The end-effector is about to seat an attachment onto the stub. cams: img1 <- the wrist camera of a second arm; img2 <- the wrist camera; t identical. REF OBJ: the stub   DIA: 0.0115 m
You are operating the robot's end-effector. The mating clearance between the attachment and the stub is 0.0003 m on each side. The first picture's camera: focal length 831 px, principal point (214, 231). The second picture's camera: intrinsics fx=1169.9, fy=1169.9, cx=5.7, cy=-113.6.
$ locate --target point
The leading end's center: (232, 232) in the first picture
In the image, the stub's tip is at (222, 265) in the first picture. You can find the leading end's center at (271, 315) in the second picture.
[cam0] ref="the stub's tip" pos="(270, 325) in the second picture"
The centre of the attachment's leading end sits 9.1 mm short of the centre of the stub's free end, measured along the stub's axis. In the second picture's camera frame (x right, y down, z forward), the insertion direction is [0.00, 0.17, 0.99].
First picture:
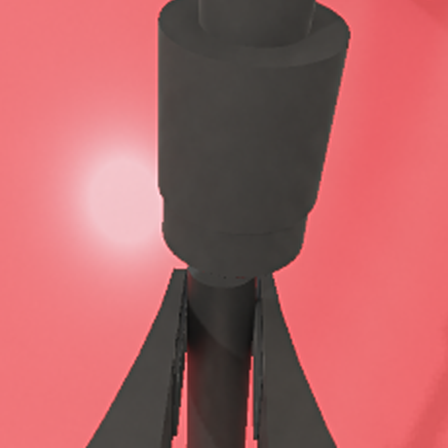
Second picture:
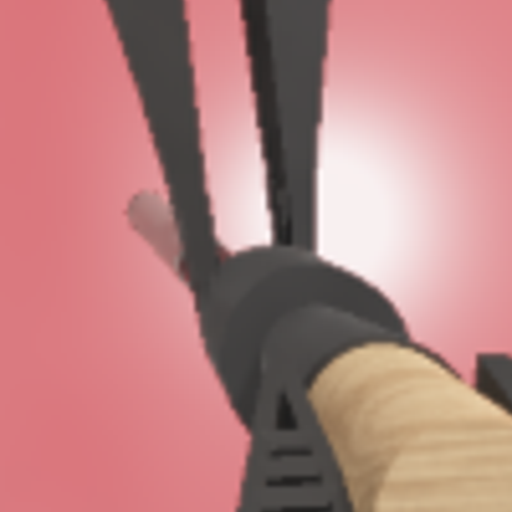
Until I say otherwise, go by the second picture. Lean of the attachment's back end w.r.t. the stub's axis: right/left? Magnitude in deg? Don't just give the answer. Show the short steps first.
Leading end at (271, 315)
50 mm back along its center line: (348, 394)
If it were straight, that would be at (369, 402)
The difference has a component of 21.0 px left
At about 8.82 px/mm, that's 21.0 / 8.82 = 2.4 mm
Its back end leans asin(2.4 / 50) = 3° that way, so its leading end points right
Answer: left, 3°
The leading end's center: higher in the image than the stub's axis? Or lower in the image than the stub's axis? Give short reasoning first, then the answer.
Leading end at (271, 315), stub at (270, 325)
Gap along the axis ≈ 9.1 mm
Pushed straight on, it lands at (258, 304)
Its miss has a component of 20.9 px toward the top of the picture
Scale that way ≈ 6.43 px/mm
Offset = 20.9 / 6.43 = 3.3 mm
Answer: higher
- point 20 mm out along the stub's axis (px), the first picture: (226, 159)
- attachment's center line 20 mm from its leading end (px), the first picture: (244, 118)
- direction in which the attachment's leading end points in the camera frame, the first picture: [-0.07, 0.79, 0.61]
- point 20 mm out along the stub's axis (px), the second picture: (301, 353)
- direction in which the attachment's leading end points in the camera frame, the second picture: [0.05, 0.18, 0.98]
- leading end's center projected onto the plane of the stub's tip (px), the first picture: (230, 278)
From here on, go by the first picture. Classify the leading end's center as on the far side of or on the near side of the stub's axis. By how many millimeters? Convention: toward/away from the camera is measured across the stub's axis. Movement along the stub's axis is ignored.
near side, 3.5 mm
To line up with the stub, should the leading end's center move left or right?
left
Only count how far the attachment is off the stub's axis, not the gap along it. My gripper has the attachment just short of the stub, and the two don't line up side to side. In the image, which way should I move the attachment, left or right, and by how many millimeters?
Left, 1.4 mm
